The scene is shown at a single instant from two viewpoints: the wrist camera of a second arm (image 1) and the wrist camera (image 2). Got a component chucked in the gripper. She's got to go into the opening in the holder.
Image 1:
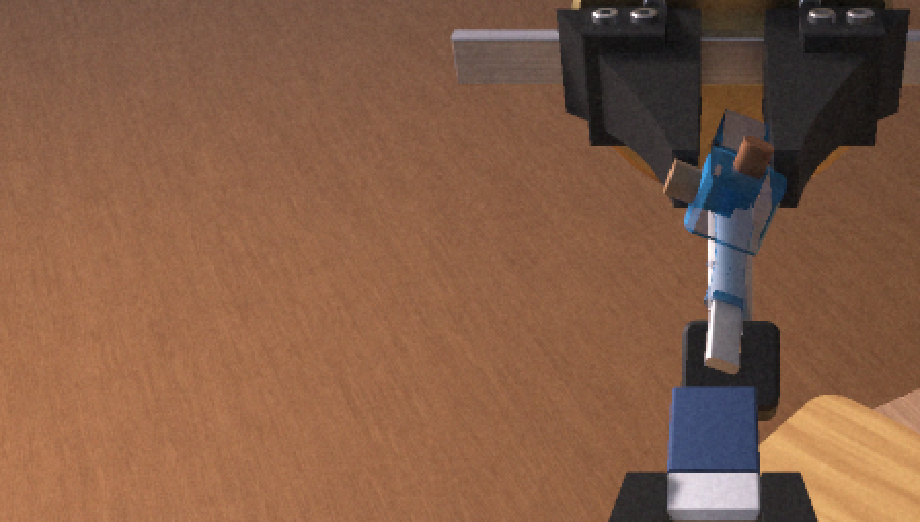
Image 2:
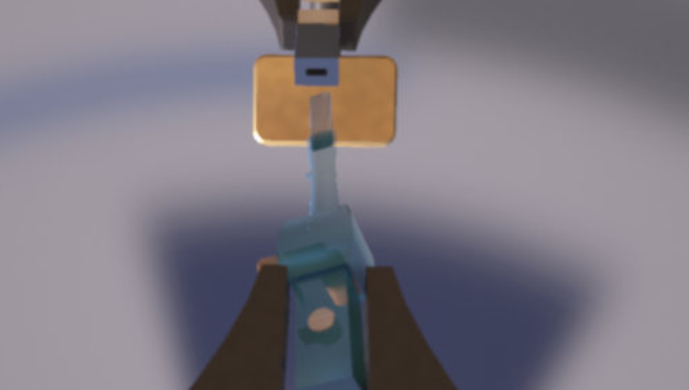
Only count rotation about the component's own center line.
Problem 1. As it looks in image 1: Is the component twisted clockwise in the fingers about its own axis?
yes
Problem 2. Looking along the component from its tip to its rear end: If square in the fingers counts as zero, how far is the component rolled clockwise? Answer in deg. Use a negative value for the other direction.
21
